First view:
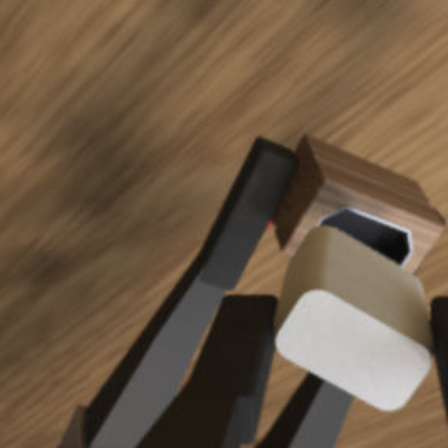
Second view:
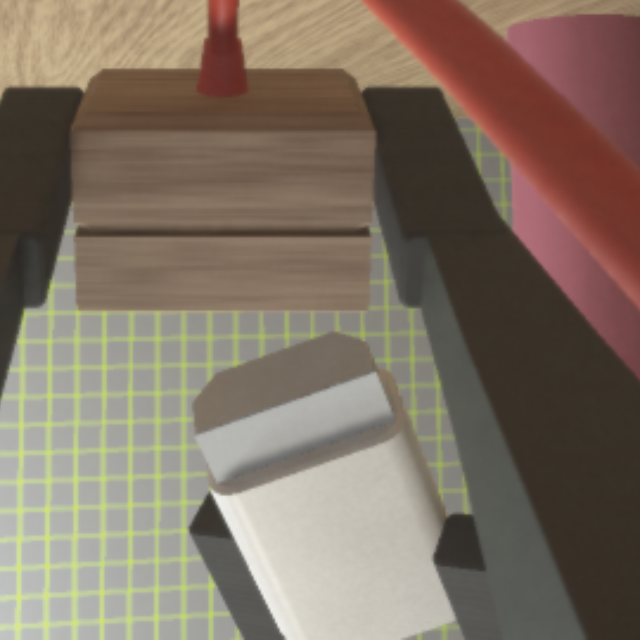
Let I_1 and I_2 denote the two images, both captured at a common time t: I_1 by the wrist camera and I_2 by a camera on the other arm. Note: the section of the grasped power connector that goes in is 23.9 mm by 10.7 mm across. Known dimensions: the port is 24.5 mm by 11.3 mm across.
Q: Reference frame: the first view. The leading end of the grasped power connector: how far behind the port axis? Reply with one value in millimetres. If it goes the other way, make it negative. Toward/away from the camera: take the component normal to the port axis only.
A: -5.6
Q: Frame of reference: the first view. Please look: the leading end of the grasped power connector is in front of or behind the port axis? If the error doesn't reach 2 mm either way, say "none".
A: in front
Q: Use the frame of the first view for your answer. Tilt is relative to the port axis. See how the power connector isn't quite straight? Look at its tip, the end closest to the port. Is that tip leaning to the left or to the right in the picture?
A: Right
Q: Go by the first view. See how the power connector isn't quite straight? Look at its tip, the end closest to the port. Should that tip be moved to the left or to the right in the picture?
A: Left
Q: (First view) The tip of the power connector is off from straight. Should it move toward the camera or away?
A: toward
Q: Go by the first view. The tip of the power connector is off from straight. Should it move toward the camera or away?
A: toward
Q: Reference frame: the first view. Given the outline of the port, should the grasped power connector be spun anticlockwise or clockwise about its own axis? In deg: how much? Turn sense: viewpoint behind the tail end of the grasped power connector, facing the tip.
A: 2.9° anticlockwise
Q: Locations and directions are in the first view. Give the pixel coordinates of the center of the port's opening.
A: [365, 240]
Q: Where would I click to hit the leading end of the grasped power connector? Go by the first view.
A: [355, 266]
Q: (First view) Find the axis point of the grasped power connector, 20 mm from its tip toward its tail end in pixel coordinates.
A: [354, 301]
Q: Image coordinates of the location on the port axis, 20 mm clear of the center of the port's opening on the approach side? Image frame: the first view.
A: [389, 291]
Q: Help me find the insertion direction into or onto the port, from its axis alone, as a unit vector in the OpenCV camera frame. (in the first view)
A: [-0.27, -0.59, 0.76]
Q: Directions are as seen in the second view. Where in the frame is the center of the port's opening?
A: [222, 274]
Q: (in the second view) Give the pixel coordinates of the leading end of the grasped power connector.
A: [279, 376]
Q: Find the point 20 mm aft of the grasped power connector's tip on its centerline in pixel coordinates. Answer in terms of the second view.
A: [329, 489]
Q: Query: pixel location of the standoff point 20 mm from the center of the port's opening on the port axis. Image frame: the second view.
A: [222, 415]
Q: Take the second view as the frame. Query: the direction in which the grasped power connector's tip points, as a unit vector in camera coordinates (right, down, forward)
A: [-0.35, -0.86, -0.38]
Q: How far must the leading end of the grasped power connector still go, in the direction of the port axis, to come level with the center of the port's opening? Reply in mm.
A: 14.2 mm
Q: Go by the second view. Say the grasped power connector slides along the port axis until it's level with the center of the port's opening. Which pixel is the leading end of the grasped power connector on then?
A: [280, 274]
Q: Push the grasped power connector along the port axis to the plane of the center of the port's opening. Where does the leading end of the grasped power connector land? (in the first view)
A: [339, 230]
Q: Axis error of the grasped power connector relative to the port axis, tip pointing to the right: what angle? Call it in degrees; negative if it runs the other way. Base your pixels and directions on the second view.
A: -20.4
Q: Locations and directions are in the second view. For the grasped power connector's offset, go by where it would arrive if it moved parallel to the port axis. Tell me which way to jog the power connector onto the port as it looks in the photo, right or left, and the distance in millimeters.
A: Left, 7.2 millimeters
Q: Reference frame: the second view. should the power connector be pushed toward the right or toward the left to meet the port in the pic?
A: toward the left
